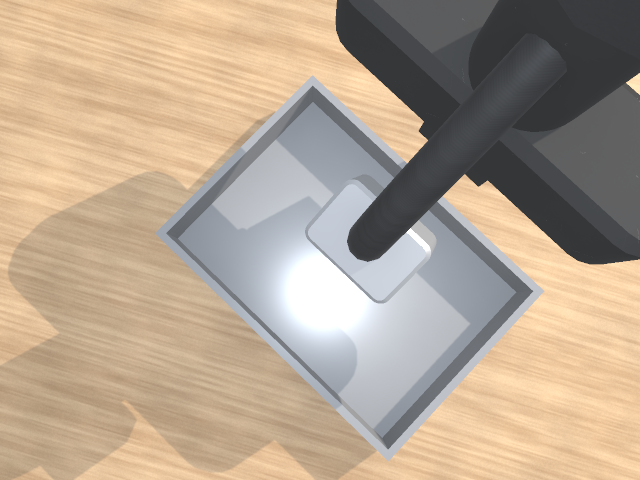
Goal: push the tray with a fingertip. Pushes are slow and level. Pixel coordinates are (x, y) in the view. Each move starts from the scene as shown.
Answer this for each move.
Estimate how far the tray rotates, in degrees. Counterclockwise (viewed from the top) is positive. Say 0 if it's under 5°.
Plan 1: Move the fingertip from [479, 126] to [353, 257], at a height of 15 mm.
0
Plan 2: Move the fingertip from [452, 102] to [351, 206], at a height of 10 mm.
10
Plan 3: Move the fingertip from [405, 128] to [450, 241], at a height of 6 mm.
-13
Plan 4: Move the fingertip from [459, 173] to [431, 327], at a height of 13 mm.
-34
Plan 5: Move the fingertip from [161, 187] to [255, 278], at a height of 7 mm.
14
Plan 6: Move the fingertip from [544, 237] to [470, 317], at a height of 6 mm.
-19
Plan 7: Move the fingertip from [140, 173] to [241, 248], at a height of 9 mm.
6
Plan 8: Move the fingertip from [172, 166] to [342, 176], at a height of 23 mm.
-20
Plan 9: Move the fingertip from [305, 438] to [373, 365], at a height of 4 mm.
17
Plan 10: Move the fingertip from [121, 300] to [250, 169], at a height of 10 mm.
-31
